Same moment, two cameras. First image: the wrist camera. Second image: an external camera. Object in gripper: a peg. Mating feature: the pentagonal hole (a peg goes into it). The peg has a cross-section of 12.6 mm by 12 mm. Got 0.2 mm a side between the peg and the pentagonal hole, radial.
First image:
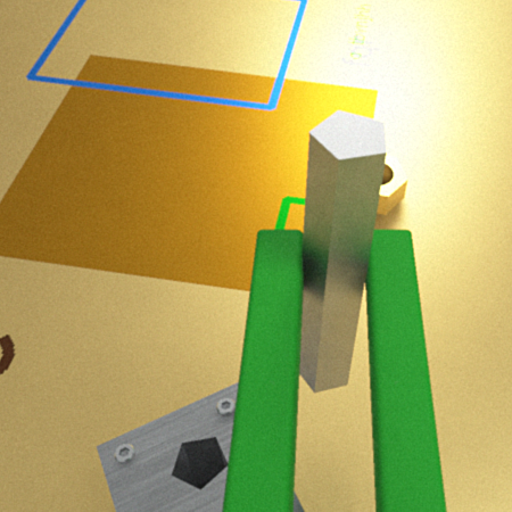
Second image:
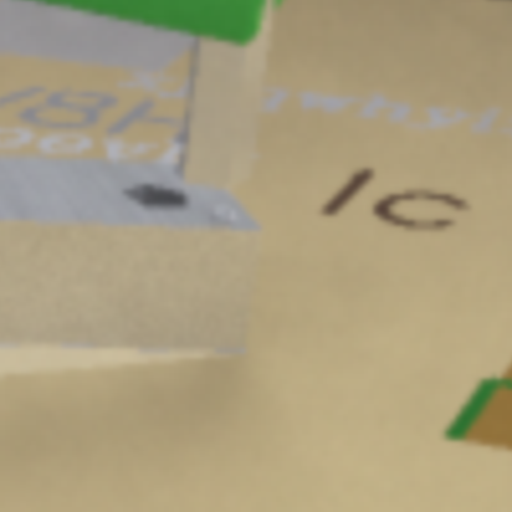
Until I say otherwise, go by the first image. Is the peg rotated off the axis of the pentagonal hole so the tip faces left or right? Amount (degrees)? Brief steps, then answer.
Tip at x=323, y=369
50 mm back along its center line: x=342, y=209
If it were straight, that would be at x=313, y=206
The difference has a component of 26.9 px right
At about 5.7 px/mm, that's 26.9 / 5.7 = 4.7 mm
Its rear end leans asin(4.7 / 50) = 5° that way, so its tip points left
Final answer: Left, 5°
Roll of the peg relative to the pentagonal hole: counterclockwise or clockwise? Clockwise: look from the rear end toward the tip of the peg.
Clockwise
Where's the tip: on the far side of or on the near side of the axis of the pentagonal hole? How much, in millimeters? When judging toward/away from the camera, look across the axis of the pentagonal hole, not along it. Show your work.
The first image: tip at x=323, y=369, pentagonal hole at x=199, y=461
The second image: tip at x=212, y=174, pentagonal hole at x=156, y=196
Let g be the gap along the axis, d the offset away from the first image's camera, and s the offset to the right in the first image
s ≈ 31.5 mm
In the first image it looks 7.6 mm out along the axis: 0.48 g + 0.86 d - 0.18 s = 7.6
In the second image it looks 5.1 mm out along the axis: 0.95 g + 0.02 d - 0.31 s = 5.1
Solving: g = 15.5 mm, d = 6.8 mm
Final answer: Far side, 6.8 mm
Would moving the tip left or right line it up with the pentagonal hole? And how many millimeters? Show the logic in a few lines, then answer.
Tip at x=323, y=369, pentagonal hole at x=199, y=461
Gap along the axis ≈ 15.6 mm
Pushed straight in, it lands at x=326, y=405
Its miss has a component of 135.0 px right
Scale that way ≈ 4.28 px/mm
Offset = 135.0 / 4.28 = 31.5 mm
Final answer: Left, 31.5 mm
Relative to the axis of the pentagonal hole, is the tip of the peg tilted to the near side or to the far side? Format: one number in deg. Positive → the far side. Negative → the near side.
2
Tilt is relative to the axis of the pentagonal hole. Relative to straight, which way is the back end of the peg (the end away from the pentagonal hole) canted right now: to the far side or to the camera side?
Camera side
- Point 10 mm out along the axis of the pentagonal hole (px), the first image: x=192, y=440
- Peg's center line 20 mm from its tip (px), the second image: x=225, y=67
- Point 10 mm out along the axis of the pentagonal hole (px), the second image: x=164, y=145
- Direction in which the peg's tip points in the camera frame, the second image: [-0.03, 0.91, 0.40]
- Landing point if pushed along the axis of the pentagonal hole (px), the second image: x=199, y=259
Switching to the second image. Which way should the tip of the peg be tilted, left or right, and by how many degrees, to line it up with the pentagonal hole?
Left, 2 degrees
